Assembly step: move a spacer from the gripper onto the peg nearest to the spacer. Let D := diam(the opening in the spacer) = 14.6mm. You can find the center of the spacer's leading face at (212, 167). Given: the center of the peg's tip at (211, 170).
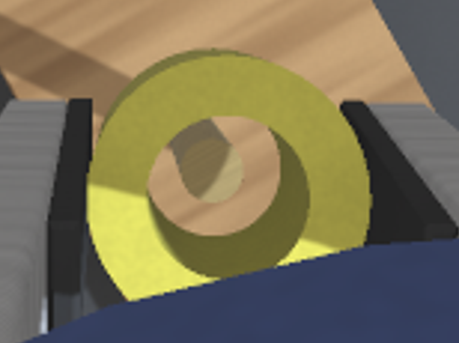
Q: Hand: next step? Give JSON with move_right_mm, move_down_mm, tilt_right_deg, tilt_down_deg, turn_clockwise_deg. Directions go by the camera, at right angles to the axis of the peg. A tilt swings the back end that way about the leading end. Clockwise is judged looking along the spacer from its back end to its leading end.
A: {"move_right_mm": 0.5, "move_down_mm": 1.5, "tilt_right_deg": 0, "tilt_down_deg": 0, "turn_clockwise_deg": 0}

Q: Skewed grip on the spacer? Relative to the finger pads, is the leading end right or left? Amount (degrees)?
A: 0°

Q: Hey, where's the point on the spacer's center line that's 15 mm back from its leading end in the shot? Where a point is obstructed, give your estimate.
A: (225, 191)

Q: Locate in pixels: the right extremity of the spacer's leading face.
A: (331, 167)

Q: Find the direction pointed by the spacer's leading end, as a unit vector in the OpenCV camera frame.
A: [0.02, 0.05, 1.00]

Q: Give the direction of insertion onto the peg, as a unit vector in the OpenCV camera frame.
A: [0.02, 0.05, 1.00]

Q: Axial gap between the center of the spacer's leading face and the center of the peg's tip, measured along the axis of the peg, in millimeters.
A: Hard to tell from nearly end-on: roughly 0 to 13 mm. A side view would settle it.

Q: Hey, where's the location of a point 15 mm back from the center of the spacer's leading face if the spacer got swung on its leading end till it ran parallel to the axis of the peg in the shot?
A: (226, 192)

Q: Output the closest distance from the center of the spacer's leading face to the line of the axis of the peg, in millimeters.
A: 1.5 mm
